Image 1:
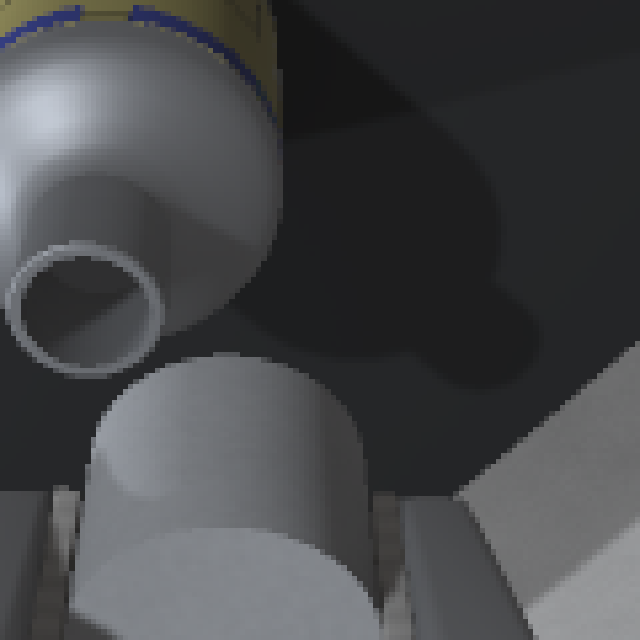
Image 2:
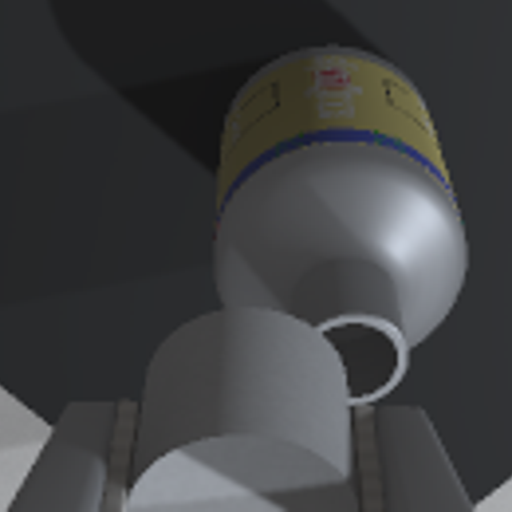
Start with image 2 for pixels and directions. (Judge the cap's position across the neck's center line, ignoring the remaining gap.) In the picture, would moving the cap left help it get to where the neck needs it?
No
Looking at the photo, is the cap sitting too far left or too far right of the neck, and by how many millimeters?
Too far left, 9.5 mm
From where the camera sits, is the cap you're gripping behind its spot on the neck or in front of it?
In front
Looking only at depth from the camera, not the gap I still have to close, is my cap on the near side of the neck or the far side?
It's on the near side.
